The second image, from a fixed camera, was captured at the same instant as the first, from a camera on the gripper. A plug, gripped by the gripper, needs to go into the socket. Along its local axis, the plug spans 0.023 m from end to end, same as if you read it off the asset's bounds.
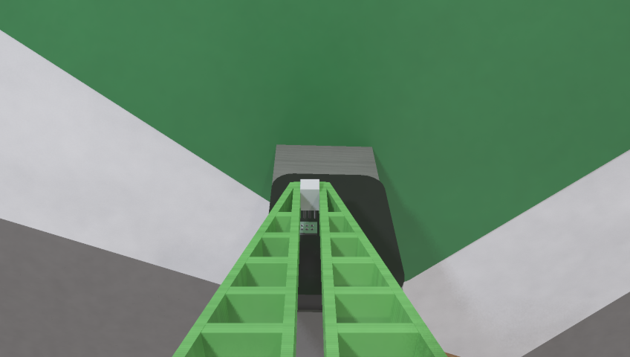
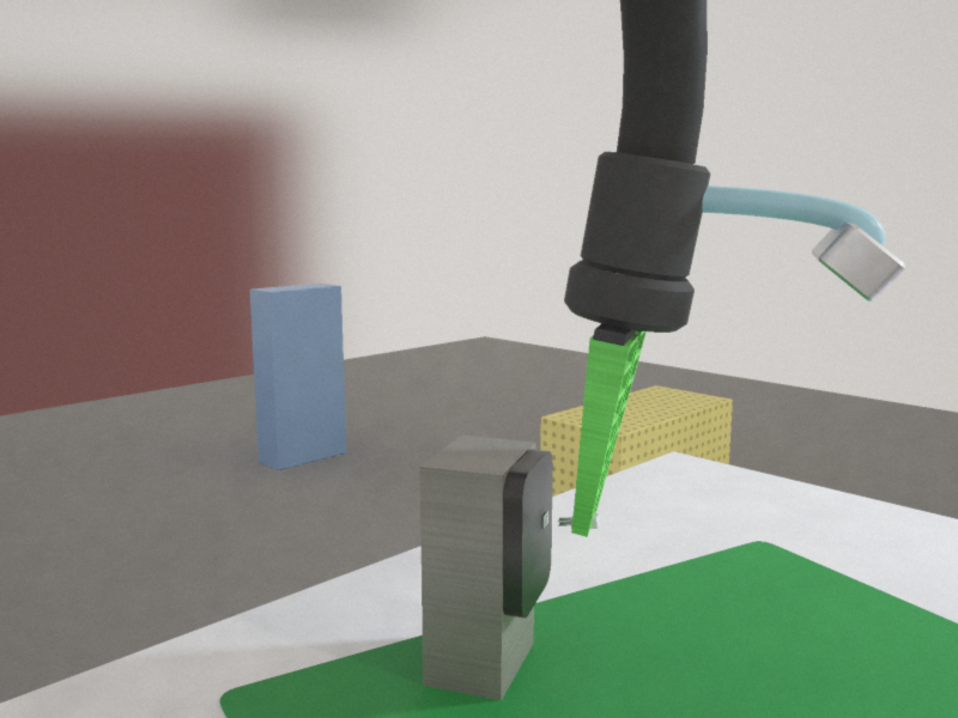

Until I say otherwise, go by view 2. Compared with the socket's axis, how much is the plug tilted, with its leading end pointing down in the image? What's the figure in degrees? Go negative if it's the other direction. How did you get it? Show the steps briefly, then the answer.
Leading end at [559, 521]
20 mm back along its center line: [592, 521]
If it were straight, that would be at [592, 526]
The difference has a component of 4.8 px up in the image
At about 1.76 px/mm, that's 4.8 / 1.76 = 2.7 mm
Its back end leans asin(2.7 / 20) = 8° that way, so its leading end points down in the image
Final answer: 8
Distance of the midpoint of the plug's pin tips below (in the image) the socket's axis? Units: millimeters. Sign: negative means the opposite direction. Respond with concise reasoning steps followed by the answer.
Leading end at [559, 521], socket at [546, 519]
Gap along the axis ≈ 8.1 mm
Pushed straight in, it lands at [545, 520]
Its miss has a component of 0.6 px down in the image
Scale that way ≈ 1.73 px/mm
Offset = 0.6 / 1.73 = 0.3 mm
Final answer: 0.3
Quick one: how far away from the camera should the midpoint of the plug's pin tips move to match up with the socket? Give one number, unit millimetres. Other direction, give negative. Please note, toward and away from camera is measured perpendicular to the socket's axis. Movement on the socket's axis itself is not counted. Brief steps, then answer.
View 2: leading end at [559, 521], socket at [546, 519]
View 1: leading end at [309, 215], socket at [306, 227]
Let g be the gap along the axis, d the offset away from view 2's camera, and s the offset downward in view 2
s ≈ 0.3 mm
In view 2 it looks 7.6 mm out along the axis: 0.97 g + 0.23 d = 7.6
In view 1 it looks 1.2 mm across the axis (right is positive): -0.94 d + 0.35 s = 1.2
Solving: g = 8.1 mm, d = -1.2 mm
Final answer: 1.2
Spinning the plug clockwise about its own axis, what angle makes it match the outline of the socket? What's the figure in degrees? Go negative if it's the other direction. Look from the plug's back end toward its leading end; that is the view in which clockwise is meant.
0
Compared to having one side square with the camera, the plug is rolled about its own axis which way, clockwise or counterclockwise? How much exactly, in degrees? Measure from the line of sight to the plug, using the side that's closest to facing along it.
Hard to tell from this view: probably between 23° clockwise and 30° counterclockwise. A closer look or another angle would help.
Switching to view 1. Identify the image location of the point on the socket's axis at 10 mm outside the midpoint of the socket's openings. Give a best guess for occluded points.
[307, 212]
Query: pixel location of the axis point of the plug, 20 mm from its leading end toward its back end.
[309, 188]
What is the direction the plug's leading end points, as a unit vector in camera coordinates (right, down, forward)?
[0.00, 0.69, 0.72]
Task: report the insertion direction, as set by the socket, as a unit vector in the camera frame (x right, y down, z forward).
[-0.03, 0.78, 0.62]
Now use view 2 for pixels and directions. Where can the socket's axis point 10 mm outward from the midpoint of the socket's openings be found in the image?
[562, 521]
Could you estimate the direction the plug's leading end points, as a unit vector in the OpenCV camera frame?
[-0.95, 0.08, 0.32]
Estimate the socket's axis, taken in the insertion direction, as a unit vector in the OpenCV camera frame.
[-0.94, -0.06, 0.32]
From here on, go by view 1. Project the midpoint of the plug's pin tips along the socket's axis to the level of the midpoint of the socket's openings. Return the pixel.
[309, 227]
